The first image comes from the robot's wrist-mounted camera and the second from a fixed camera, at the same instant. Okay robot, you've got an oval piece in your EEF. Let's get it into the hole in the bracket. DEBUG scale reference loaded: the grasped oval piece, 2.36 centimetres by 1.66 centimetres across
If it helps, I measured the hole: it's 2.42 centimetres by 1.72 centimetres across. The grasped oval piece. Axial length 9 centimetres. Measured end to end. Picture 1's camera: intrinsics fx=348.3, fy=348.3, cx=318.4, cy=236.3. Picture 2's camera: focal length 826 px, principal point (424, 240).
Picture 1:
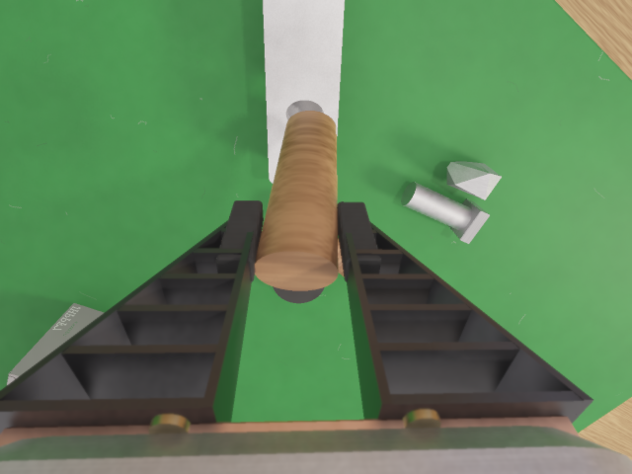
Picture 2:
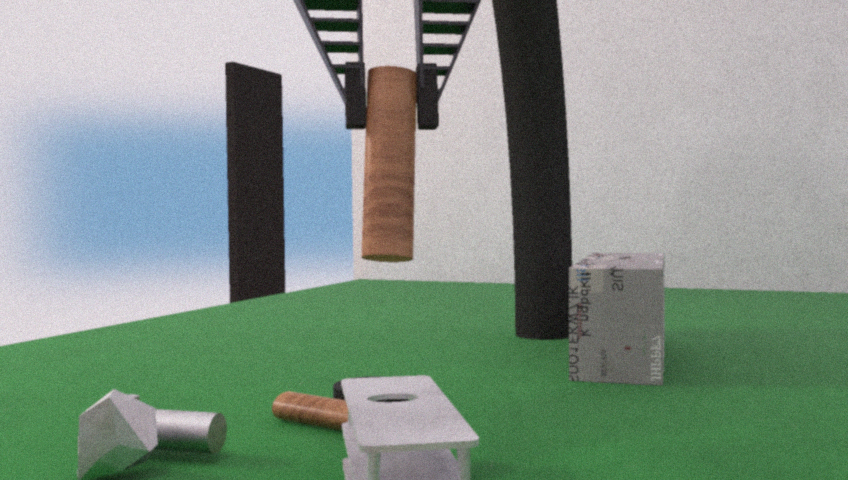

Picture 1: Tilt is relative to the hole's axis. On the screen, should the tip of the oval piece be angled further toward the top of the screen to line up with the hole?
No

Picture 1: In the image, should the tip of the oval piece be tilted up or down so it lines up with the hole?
down

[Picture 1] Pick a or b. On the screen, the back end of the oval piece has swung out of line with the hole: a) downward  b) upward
a

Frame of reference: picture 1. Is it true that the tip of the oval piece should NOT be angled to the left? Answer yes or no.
no

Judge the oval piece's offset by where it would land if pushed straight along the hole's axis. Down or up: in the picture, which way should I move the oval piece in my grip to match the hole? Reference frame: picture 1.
down

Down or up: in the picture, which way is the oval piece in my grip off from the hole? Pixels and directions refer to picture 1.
up

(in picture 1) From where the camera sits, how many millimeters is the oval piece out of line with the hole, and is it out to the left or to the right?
2.4 mm, to the right
